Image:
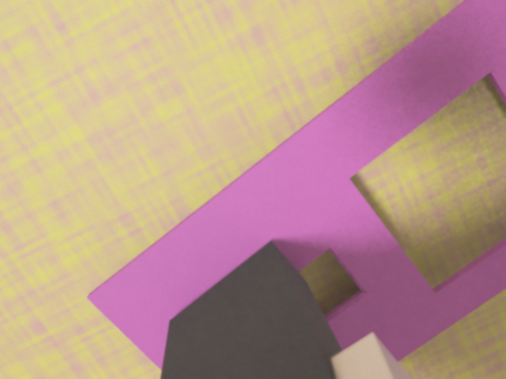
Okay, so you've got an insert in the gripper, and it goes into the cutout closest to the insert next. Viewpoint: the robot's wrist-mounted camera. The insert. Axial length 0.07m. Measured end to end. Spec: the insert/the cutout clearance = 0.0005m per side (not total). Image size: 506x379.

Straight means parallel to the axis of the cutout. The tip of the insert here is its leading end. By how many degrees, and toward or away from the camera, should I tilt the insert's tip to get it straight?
2 degrees, toward the camera.
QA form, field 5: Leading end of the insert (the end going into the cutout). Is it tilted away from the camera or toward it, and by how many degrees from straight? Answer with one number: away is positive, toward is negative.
2°
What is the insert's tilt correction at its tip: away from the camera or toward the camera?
The tip needs 2° toward the camera.
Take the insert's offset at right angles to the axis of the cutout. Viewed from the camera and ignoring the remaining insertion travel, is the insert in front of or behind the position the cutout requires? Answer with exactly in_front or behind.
in_front
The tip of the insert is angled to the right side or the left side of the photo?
It is angled to the left side.
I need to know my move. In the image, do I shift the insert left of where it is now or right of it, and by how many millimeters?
Right of it, 18 mm
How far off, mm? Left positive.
18 mm
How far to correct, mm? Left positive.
-18 mm
